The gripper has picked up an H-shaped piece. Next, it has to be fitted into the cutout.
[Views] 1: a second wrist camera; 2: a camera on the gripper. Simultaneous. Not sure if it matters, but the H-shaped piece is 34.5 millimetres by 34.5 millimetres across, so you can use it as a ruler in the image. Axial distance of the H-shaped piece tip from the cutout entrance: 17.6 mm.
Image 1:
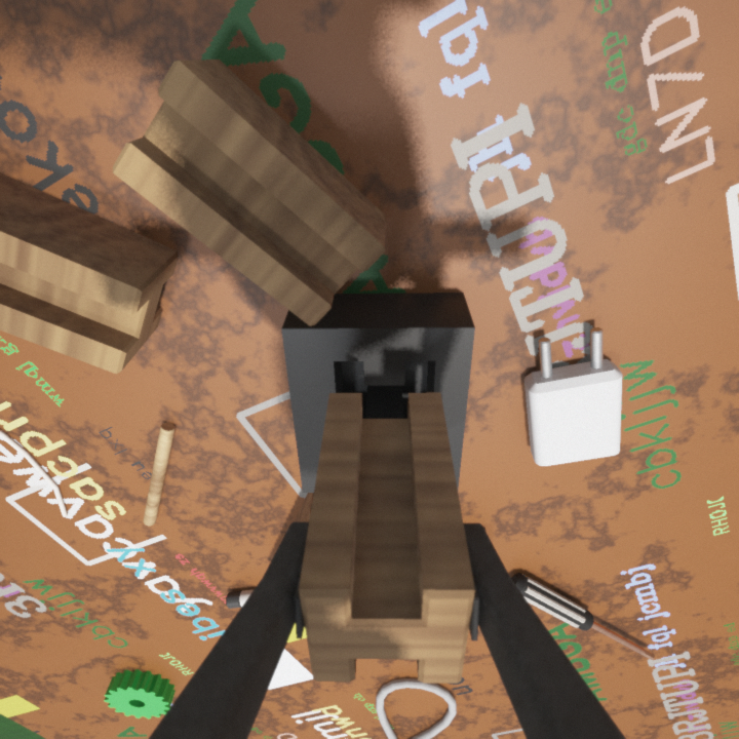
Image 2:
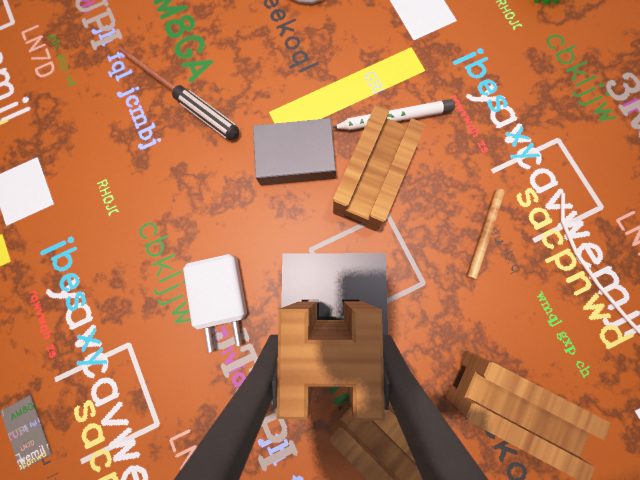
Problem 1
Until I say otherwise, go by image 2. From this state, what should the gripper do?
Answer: It's lined up and straight, so guide it straight in.
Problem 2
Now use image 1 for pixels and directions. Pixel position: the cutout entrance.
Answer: (384, 402)
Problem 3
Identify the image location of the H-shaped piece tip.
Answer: (385, 433)
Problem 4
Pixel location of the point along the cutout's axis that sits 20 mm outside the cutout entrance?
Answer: (384, 438)
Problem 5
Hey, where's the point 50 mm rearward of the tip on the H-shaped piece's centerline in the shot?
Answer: (386, 564)
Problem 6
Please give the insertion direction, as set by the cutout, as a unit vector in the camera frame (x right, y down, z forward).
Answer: [0.02, -0.54, 0.84]
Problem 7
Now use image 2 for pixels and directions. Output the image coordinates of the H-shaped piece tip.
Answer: (330, 333)
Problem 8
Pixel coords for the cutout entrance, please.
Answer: (330, 329)
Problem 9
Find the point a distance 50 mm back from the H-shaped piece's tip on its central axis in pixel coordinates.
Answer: (330, 351)
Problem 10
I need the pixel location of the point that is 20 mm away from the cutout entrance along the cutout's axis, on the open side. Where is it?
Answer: (330, 334)
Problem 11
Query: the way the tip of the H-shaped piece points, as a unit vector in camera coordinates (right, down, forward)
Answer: [0.03, 0.15, 0.99]
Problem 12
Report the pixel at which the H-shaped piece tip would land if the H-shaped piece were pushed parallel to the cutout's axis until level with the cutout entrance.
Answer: (330, 329)
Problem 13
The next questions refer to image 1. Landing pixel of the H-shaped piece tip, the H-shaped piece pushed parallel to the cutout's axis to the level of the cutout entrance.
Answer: (385, 402)
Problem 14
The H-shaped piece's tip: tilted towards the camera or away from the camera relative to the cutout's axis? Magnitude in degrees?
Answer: 0°
